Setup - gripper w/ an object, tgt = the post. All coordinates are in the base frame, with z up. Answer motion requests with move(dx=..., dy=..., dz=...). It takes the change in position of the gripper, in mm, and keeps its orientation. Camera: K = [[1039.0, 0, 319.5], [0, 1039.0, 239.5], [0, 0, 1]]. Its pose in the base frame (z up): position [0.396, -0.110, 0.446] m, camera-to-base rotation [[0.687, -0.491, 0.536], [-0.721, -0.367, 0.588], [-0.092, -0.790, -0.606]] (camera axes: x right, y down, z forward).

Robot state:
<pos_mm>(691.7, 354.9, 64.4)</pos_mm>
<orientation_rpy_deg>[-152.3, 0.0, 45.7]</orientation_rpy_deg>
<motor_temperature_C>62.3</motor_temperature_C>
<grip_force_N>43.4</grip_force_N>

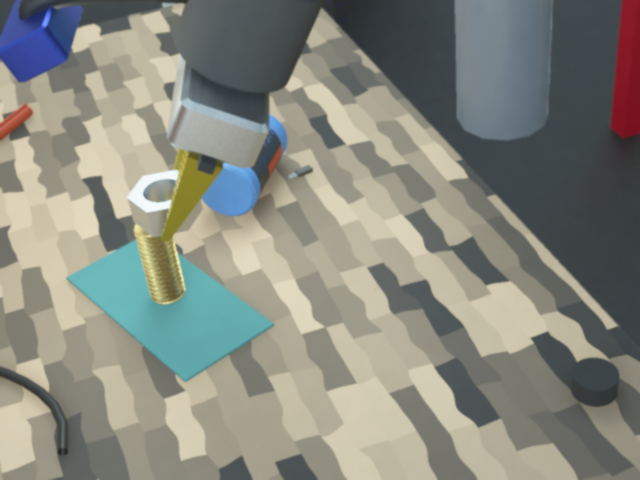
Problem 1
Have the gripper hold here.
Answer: move(dx=0.0, dy=0.0, dz=0.0)

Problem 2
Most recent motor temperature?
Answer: 62.3 C

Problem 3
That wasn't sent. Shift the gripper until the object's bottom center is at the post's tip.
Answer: move(dx=-8.5, dy=8.4, dz=-6.0)
